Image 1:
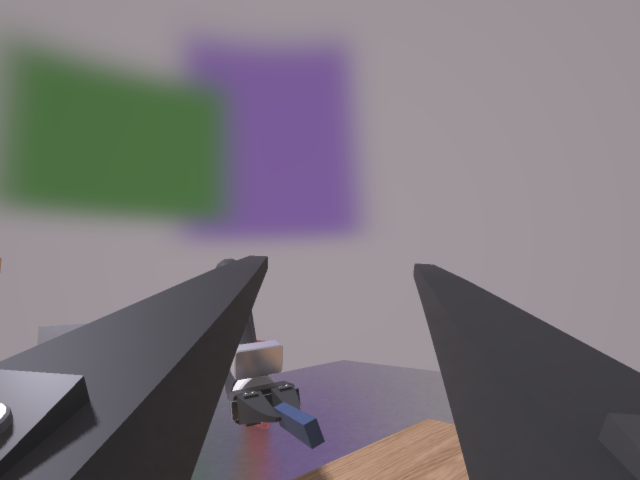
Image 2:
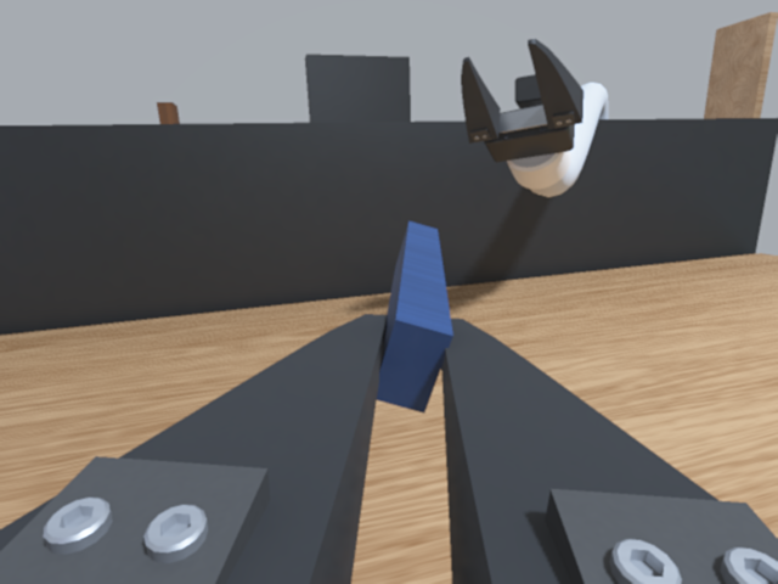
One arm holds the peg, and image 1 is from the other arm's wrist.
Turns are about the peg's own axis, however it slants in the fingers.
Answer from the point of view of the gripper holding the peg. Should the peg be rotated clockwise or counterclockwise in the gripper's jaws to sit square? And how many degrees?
Counterclockwise, 14°
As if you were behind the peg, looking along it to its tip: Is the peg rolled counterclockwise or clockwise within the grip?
Clockwise
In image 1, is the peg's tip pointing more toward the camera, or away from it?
Toward
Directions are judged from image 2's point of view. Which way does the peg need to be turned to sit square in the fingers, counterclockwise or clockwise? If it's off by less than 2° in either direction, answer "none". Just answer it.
Counterclockwise
